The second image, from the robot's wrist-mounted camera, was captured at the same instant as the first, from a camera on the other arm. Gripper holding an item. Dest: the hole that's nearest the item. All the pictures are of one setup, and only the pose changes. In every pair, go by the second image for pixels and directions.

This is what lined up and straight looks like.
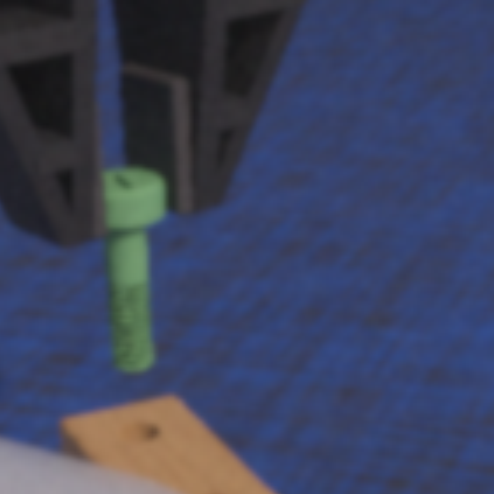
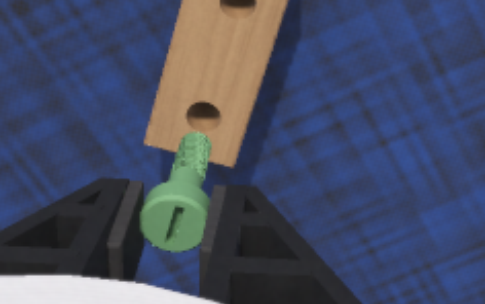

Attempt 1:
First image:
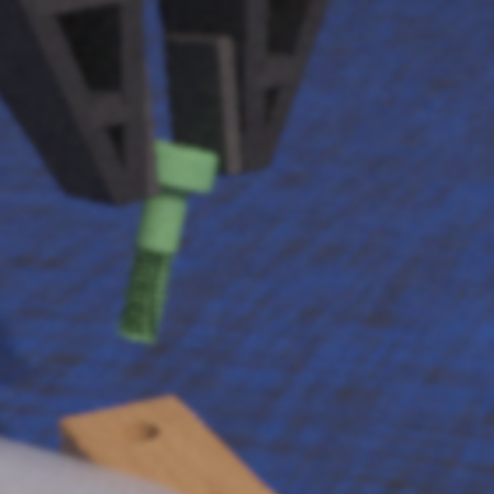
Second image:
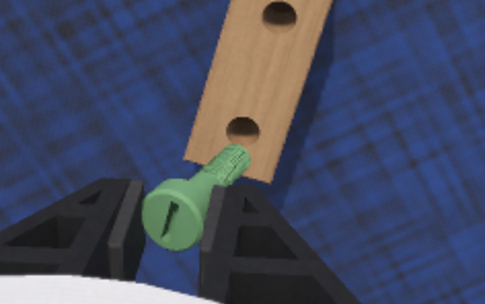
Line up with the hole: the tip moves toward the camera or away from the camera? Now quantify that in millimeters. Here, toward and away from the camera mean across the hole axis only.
away, 1.6 mm
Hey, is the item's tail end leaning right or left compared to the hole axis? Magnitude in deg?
left, 18.9 degrees
